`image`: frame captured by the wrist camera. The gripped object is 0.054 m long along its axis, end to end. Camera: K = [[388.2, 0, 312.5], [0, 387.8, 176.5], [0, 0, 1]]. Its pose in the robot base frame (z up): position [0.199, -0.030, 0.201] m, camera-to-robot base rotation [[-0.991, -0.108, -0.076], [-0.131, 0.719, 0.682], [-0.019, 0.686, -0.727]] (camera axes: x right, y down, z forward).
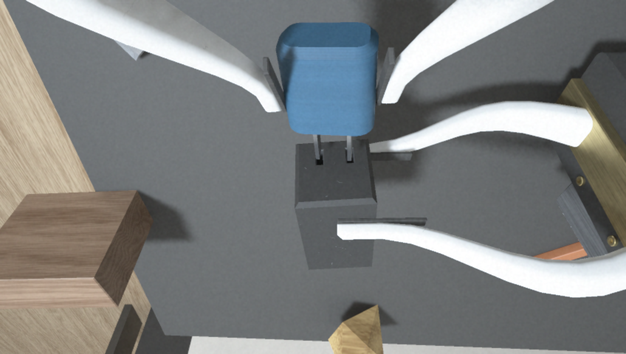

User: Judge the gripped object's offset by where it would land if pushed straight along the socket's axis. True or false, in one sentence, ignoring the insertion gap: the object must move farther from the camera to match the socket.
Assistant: True, it must move farther from the camera.
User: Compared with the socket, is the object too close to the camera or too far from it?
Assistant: Too close
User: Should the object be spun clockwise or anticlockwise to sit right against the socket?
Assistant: anticlockwise
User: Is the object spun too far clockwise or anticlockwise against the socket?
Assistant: clockwise
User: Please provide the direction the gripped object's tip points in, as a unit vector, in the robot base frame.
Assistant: [-0.21, 0.97, -0.15]
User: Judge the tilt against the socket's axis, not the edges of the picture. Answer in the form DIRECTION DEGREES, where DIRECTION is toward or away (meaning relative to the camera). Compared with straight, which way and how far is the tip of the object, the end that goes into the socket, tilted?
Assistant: toward 1.5
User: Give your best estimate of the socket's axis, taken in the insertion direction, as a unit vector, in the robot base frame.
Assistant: [-0.21, 0.96, -0.17]
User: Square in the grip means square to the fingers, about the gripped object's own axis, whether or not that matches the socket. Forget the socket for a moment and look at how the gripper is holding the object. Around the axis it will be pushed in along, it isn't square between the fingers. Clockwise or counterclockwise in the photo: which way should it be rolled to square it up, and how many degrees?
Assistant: counterclockwise, 8.7 degrees
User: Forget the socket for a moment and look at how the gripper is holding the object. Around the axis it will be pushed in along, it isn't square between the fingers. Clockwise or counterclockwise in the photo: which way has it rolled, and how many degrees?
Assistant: clockwise, 8.7 degrees
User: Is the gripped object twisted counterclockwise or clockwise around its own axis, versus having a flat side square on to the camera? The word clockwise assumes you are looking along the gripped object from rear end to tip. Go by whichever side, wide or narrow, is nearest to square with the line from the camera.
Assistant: Clockwise
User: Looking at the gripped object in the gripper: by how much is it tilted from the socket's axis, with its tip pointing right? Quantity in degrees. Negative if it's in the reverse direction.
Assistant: 0.0
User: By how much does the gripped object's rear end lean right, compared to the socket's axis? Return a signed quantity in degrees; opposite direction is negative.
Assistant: 0.0
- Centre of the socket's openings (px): (334, 156)
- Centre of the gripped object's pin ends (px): (334, 154)
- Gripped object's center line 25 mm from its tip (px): (331, 108)
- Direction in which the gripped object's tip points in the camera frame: [0.08, 0.62, 0.78]
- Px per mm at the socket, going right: 2.4
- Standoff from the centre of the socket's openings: 4.7 mm
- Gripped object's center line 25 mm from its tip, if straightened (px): (331, 109)
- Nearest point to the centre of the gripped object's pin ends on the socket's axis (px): (334, 149)
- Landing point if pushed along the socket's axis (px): (334, 161)
